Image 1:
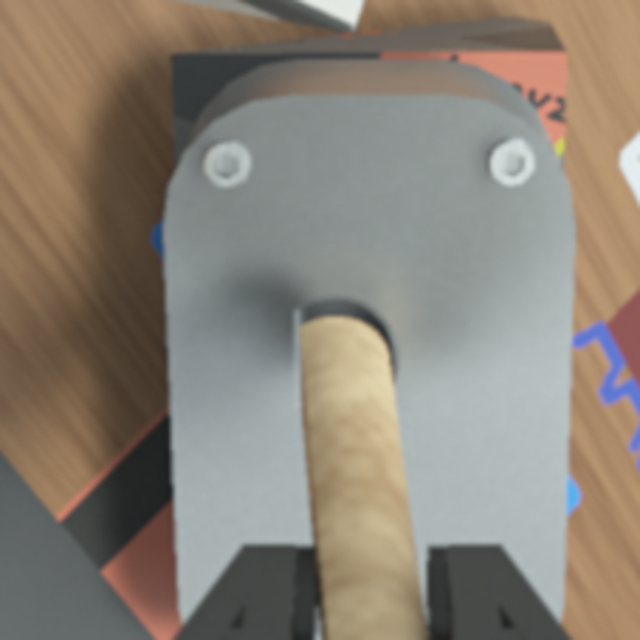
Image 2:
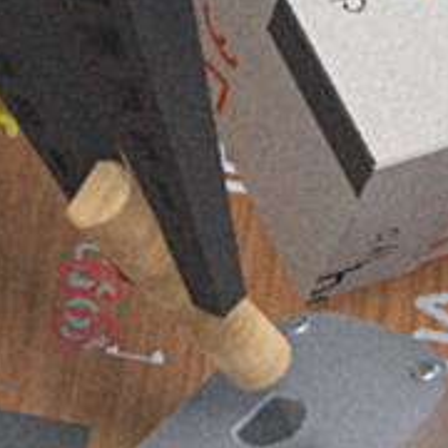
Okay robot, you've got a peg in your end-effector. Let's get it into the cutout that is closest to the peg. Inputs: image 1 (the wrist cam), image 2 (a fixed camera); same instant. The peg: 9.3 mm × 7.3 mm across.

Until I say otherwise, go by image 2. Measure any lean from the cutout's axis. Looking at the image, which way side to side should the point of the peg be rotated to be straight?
Left

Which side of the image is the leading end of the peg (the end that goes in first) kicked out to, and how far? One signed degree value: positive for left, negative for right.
-14°

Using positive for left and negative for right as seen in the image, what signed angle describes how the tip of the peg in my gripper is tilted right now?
-14°

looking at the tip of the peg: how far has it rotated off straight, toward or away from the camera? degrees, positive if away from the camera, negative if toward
+15°

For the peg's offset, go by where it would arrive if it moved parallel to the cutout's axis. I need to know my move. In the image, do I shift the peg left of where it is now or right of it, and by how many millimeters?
Left of it, 1.9 mm

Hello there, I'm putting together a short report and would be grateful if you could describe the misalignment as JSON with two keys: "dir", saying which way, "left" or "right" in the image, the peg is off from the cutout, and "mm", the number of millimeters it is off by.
{"dir": "right", "mm": 1.9}

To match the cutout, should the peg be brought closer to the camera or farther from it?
Closer
